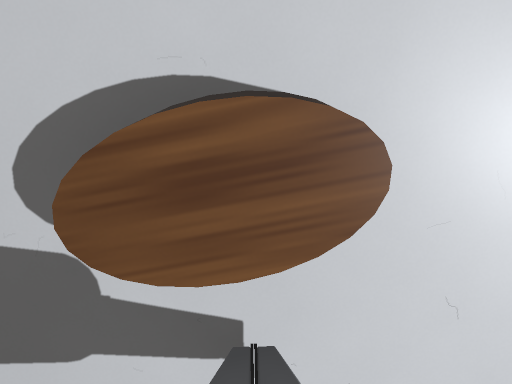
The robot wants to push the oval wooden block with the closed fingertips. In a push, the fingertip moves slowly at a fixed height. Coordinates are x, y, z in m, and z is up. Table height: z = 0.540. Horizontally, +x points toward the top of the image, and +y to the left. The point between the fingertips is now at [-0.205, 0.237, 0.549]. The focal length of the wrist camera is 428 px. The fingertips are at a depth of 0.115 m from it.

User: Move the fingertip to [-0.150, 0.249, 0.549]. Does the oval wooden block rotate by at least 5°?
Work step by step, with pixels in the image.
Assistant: The push goes from [254, 363] to [200, 159].
In the image, it goes mostly up.
The center of mass is at [223, 184].
The push's line passes left of the center of mass.
Pushing up, left of the center of mass, turns it clockwise.
Answer: Yes

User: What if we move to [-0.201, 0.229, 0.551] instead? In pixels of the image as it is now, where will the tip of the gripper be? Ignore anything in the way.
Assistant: [283, 352]
